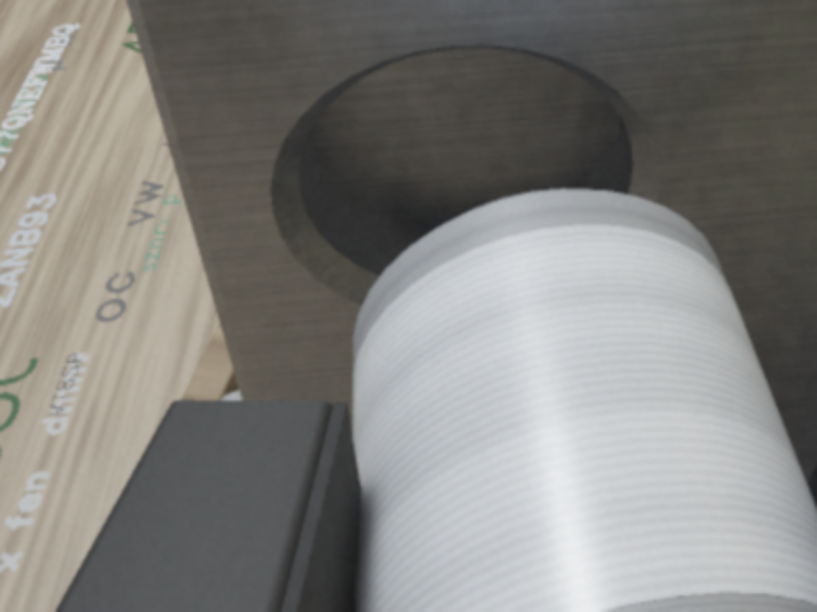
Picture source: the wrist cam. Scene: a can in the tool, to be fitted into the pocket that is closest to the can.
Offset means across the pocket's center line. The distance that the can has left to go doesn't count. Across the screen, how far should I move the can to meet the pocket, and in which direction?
5.1 mm to the left
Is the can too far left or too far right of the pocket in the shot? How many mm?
Right, 5.1 mm
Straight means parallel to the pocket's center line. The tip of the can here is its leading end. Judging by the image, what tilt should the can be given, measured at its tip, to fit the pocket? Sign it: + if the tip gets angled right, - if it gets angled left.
5°
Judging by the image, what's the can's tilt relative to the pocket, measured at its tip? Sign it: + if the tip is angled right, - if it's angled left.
-5°
